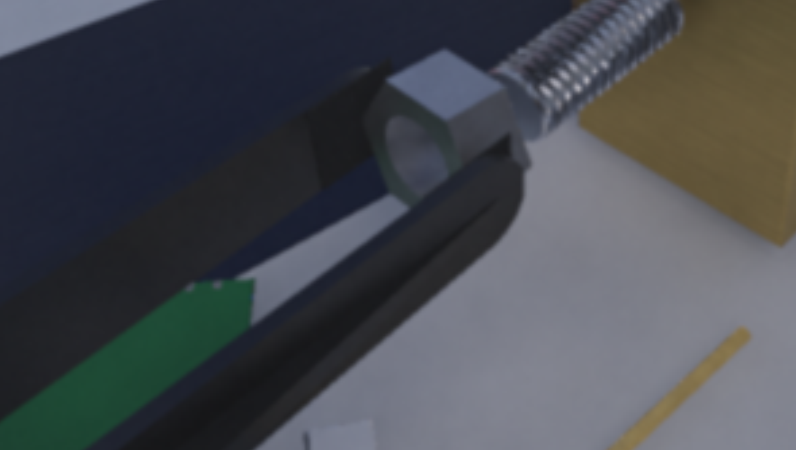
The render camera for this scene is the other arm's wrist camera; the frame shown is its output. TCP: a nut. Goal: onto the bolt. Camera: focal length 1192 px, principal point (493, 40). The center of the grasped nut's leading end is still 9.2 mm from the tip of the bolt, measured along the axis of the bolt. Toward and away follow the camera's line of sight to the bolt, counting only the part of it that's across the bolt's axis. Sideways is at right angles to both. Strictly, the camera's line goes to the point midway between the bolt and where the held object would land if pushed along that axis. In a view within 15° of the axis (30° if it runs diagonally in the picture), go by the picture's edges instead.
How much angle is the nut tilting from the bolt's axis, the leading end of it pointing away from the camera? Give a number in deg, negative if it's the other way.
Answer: 4

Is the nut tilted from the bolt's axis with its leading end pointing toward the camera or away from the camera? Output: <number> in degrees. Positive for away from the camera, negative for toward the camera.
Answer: 4

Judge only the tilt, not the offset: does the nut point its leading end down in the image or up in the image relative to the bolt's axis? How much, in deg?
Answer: Down, 5°

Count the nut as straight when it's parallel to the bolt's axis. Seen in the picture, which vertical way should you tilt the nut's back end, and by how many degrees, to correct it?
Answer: Down, 5°

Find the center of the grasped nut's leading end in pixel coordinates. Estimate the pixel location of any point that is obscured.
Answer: (473, 125)

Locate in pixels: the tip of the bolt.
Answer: (512, 107)

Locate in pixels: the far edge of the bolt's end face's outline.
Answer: (496, 119)

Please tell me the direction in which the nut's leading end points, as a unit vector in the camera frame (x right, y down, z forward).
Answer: [0.71, -0.39, 0.59]

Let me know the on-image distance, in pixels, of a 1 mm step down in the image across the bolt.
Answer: 4.5

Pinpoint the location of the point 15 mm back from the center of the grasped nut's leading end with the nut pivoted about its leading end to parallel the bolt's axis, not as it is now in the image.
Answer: (424, 161)

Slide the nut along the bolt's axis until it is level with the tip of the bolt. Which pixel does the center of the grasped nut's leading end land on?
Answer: (502, 104)
